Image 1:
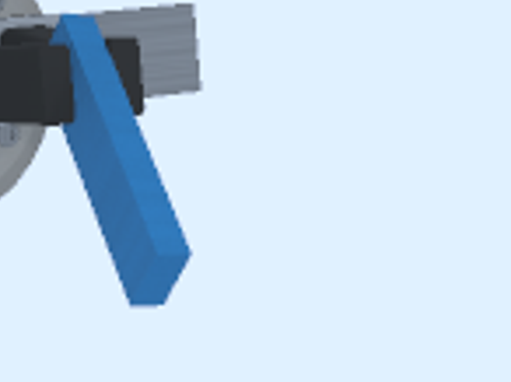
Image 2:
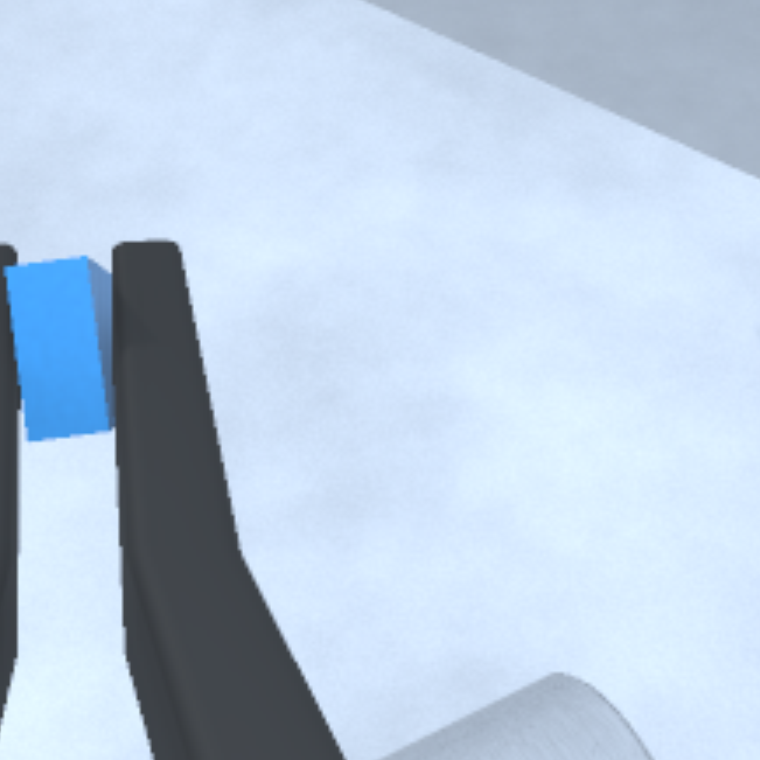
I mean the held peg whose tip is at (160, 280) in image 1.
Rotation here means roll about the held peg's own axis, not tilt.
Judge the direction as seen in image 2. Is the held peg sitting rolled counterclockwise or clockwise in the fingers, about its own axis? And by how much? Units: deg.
Counterclockwise, 7 degrees
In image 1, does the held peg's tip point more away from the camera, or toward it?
Toward
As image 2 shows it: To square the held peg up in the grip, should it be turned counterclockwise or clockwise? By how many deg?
Clockwise, 7 degrees
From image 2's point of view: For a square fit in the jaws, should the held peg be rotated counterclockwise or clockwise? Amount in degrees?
Clockwise, 7 degrees
